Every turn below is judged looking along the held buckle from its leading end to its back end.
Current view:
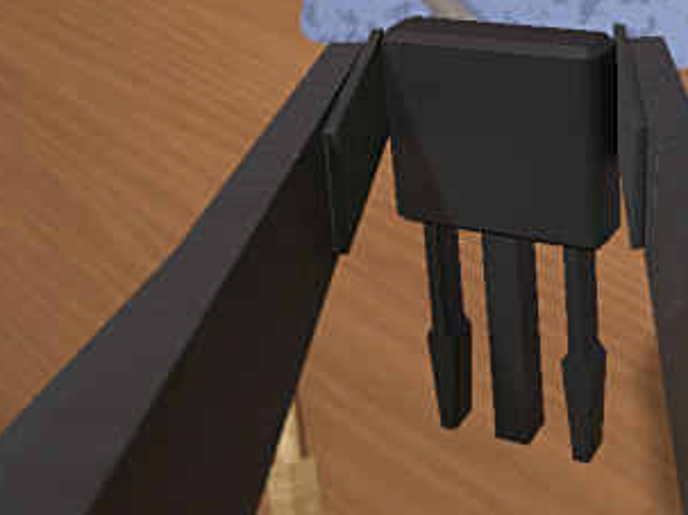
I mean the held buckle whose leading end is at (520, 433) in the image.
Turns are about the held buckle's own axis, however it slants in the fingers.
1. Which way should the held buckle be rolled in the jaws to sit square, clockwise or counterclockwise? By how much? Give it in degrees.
clockwise, 24°
